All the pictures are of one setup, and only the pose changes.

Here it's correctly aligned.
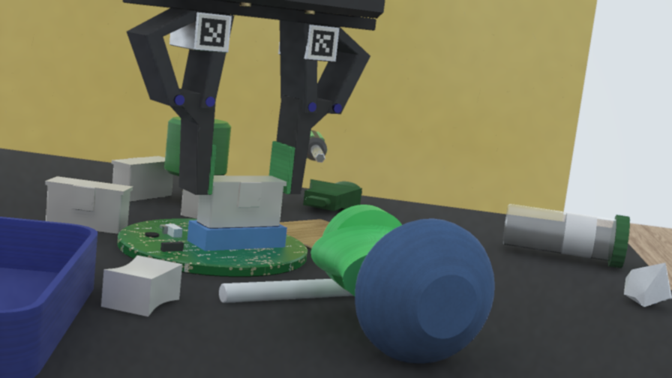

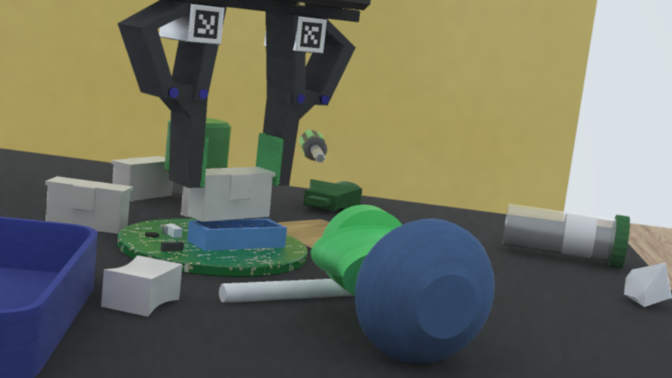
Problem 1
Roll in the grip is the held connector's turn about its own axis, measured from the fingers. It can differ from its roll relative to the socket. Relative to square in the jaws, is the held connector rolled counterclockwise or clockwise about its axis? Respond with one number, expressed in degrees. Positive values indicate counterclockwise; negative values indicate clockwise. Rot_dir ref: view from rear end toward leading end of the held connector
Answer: 0.0

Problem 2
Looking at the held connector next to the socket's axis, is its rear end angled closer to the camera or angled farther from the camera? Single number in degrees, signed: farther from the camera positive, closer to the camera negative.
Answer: -0.6

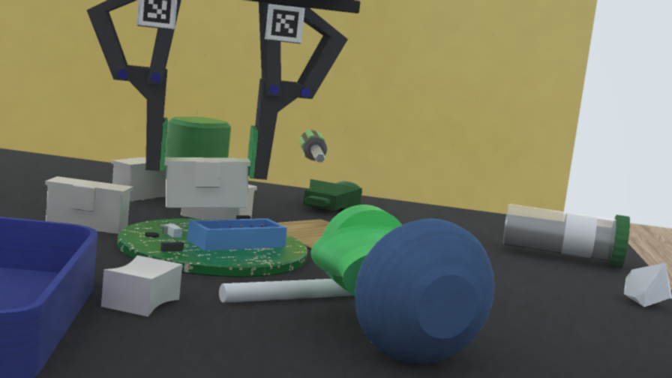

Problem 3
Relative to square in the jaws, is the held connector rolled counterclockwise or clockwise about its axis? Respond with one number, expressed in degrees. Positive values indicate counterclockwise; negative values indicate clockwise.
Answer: -0.1

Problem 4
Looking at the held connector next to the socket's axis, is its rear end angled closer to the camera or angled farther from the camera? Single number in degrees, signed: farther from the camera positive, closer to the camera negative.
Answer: 2.0

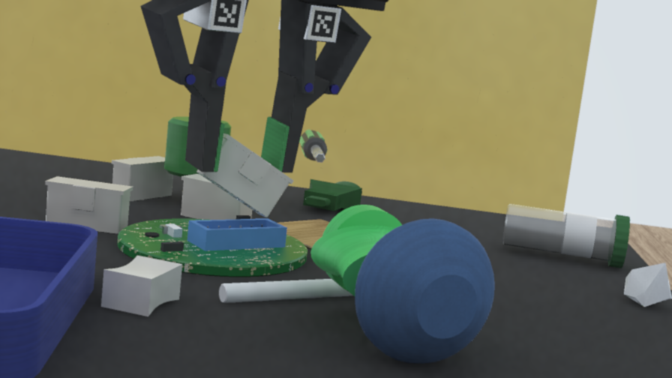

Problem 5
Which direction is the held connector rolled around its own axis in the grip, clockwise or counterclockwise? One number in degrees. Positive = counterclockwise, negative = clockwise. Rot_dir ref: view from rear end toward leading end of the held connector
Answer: -14.5

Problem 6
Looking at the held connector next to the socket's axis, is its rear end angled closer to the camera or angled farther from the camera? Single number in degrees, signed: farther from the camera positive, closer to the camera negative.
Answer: 15.1

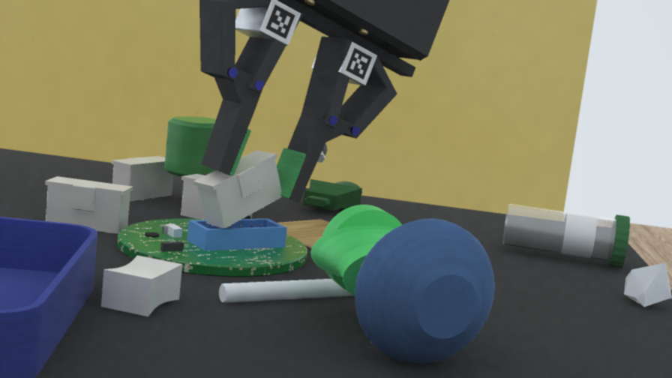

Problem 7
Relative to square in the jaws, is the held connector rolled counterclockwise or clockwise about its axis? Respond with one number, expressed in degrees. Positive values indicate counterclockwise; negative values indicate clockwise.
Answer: 13.0

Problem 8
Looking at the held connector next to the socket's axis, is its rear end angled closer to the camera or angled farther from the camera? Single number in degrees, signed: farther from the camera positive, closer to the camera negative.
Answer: -11.8
